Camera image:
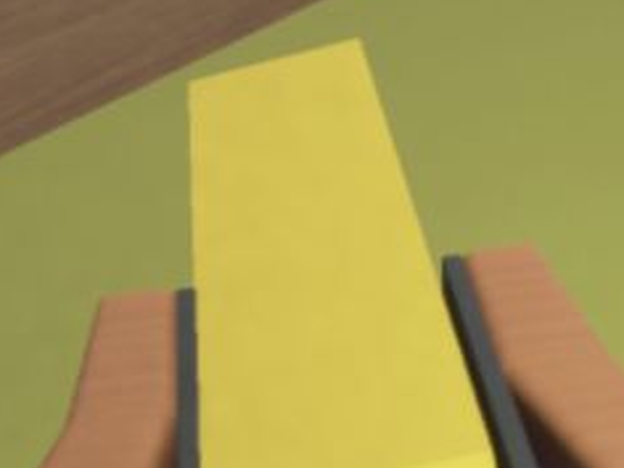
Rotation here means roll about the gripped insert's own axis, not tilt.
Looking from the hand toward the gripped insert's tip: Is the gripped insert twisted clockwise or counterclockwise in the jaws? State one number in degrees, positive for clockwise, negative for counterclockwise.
-8

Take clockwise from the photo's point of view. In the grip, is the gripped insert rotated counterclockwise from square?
yes

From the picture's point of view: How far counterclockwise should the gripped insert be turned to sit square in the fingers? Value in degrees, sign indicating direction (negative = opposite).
-8
